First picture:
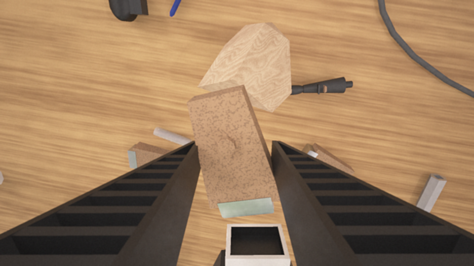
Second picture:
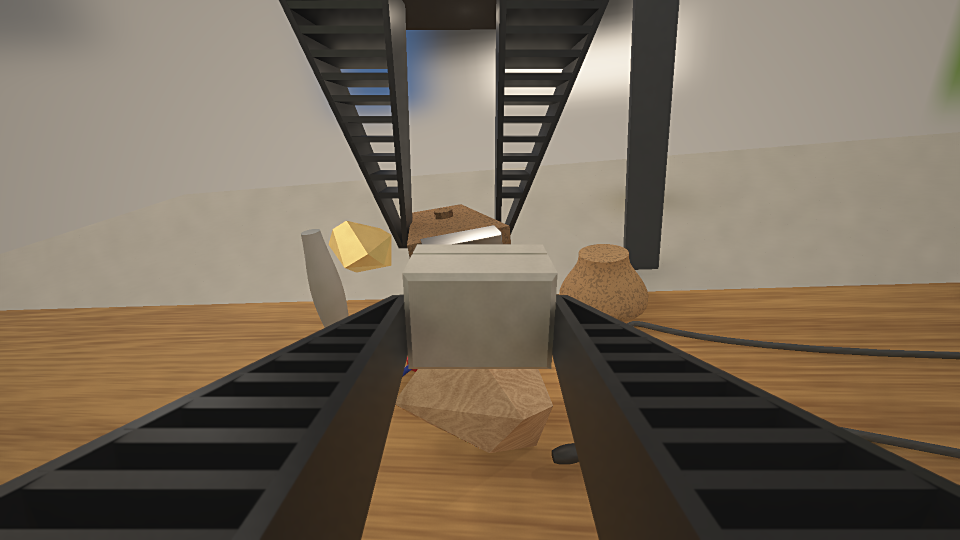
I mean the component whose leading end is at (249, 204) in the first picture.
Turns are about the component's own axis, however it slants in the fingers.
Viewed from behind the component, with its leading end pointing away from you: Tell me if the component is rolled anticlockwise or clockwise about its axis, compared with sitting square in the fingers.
Clockwise
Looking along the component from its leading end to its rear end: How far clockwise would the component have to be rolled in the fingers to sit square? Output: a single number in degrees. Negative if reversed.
7
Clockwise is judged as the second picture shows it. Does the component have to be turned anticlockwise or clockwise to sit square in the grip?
Clockwise
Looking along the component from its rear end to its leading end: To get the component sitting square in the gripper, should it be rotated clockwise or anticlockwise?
Anticlockwise
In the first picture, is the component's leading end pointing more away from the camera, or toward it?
Away
